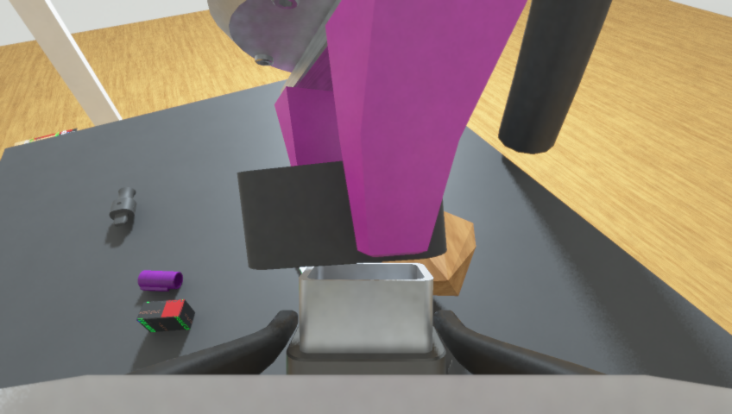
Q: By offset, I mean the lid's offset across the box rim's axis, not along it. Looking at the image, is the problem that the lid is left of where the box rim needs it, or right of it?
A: It's left of it.
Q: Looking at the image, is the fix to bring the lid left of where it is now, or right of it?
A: The fix is to bring it right.
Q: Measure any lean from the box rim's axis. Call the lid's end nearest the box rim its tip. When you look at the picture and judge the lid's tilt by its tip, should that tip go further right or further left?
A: The tip should go further left.
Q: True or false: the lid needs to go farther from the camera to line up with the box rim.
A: True
